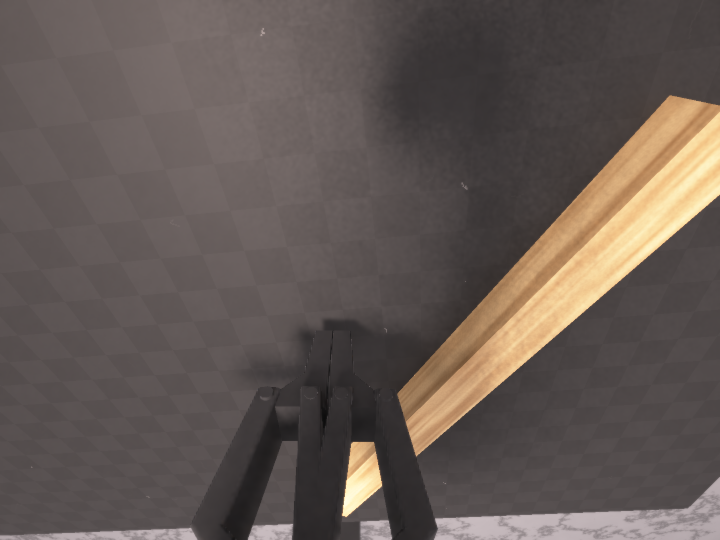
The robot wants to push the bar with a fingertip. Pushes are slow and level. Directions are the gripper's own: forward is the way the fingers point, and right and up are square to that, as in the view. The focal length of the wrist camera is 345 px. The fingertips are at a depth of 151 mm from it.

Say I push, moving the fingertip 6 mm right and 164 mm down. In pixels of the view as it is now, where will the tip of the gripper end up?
(347, 508)

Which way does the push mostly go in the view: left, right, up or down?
down

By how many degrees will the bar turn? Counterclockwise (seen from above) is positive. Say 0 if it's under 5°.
9
